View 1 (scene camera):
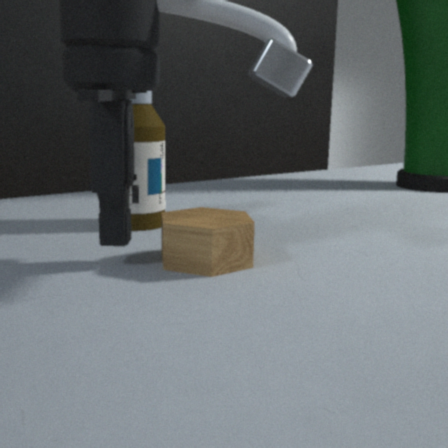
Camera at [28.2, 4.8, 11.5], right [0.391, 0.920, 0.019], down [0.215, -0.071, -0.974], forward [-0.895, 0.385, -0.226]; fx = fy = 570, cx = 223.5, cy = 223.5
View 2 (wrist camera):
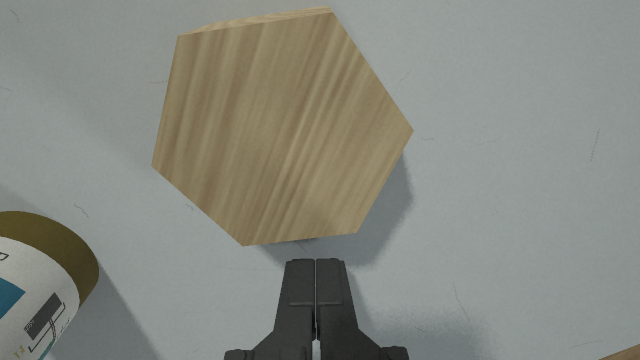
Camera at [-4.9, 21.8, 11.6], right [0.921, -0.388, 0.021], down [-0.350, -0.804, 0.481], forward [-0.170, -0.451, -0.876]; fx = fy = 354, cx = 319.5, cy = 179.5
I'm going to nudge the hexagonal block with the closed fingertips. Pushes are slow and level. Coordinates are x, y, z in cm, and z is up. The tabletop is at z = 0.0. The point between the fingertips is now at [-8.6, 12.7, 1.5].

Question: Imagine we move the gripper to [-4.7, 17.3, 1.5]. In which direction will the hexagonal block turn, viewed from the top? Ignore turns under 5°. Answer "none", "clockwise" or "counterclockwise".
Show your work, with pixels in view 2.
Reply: The push goes from [315, 276] to [375, 137].
In view 2, it goes mostly up.
The center of mass is at [284, 127].
The push's line passes right of the center of mass.
Pushing up, right of the center of mass, turns it counterclockwise.
Answer: counterclockwise
